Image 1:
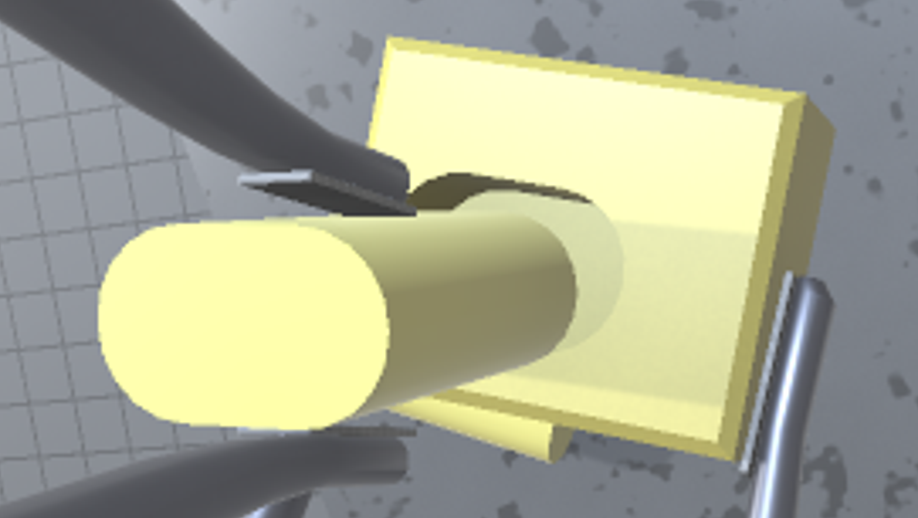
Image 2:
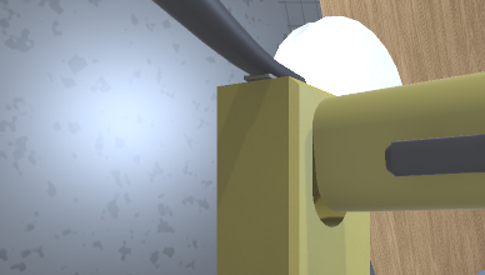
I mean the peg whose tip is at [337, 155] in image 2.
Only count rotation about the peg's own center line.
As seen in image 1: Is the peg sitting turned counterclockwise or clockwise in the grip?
clockwise

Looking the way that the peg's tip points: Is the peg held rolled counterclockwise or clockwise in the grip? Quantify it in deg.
3 degrees clockwise

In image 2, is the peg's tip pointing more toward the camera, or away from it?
away
